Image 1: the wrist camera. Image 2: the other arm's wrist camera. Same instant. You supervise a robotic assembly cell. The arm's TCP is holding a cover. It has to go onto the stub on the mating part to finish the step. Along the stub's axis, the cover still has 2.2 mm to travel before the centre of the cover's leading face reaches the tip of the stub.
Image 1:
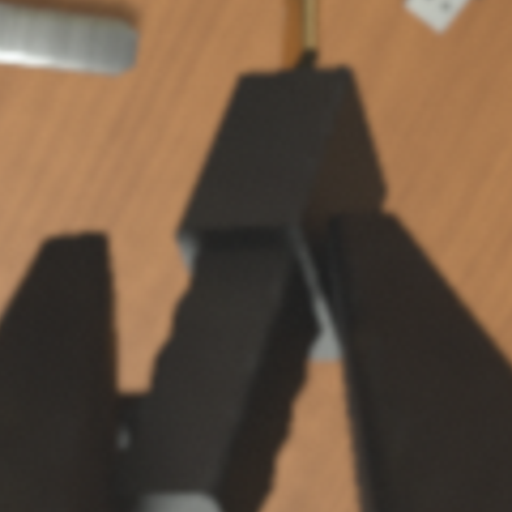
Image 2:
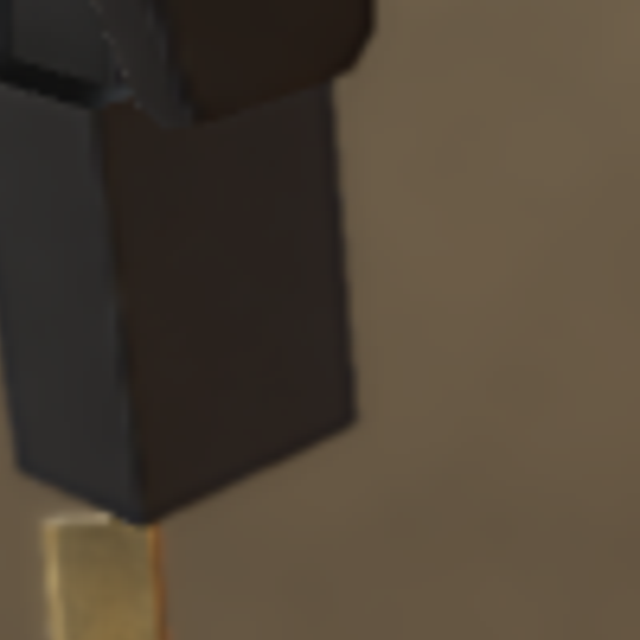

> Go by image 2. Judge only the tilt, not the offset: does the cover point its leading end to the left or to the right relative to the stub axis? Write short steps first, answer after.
Leading end at [188, 451]
10 mm back along its center line: [165, 248]
If it were straight, that would be at [174, 233]
The difference has a component of 10.6 px to the left
At about 21.98 px/mm, that's 10.6 / 21.98 = 0.5 mm
Its back end leans asin(0.5 / 10) = 3° that way, so its leading end points to the right
Answer: Right

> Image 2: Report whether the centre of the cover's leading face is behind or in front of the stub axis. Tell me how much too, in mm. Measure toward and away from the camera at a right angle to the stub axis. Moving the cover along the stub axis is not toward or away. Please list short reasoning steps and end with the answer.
Image 2: leading end at [188, 451], stub at [100, 517]
Image 1: leading end at [314, 133], stub at [301, 70]
Let g be the gap along the axis, d the offset away from image 2's camera, and s the offset to the right in image 2
s ≈ 4.3 mm
In image 2 it looks 2.8 mm out along the axis: 0.98 g + 0.19 d = 2.8
In image 1 it looks 1.1 mm across the axis (right is positive): 0.93 d - 0.38 s = 1.1
Solving: g = 2.3 mm, d = 2.9 mm
Answer: Behind, 2.9 mm

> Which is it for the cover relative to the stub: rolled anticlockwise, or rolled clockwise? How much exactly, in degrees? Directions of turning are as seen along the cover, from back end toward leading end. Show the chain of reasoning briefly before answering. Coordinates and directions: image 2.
Across its leading end, its midline runs from [74, 504] to [296, 400]
Matched to the stub, that would run from [42, 469] to [334, 433]
So it's rolled about 37° anticlockwise
Answer: Anticlockwise, 37 degrees

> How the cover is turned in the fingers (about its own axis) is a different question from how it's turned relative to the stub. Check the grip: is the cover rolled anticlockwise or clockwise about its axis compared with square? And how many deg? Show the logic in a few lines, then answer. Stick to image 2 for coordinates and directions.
Across its leading end, its midline runs from [74, 504] to [296, 400]
Square in the fingers, that would run from [56, 493] to [316, 409]
So it's rolled about 13° anticlockwise
Answer: Anticlockwise, 13 degrees

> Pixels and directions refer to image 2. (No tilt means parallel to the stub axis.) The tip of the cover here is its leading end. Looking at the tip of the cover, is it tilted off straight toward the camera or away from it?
Away

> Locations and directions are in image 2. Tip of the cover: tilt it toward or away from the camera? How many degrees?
Toward, 15°

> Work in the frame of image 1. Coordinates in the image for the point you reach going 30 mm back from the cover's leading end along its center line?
[222, 396]

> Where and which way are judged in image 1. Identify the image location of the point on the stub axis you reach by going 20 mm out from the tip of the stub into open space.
[300, 266]

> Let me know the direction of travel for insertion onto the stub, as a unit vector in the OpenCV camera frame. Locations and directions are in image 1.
[0.04, -0.79, 0.61]

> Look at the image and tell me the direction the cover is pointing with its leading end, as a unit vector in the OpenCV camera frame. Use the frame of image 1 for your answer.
[0.27, -0.67, 0.69]

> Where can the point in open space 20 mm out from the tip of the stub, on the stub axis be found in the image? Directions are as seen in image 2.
[68, 67]

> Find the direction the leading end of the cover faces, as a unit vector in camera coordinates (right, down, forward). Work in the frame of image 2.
[0.11, 0.81, 0.58]

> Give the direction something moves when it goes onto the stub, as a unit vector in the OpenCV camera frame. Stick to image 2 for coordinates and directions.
[0.07, 0.94, 0.35]

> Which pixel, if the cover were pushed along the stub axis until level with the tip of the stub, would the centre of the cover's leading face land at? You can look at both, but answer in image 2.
[190, 498]

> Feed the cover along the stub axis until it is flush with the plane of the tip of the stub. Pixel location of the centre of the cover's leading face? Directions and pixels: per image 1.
[314, 112]

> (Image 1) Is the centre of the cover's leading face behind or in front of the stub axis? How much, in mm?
Behind, 5.1 mm
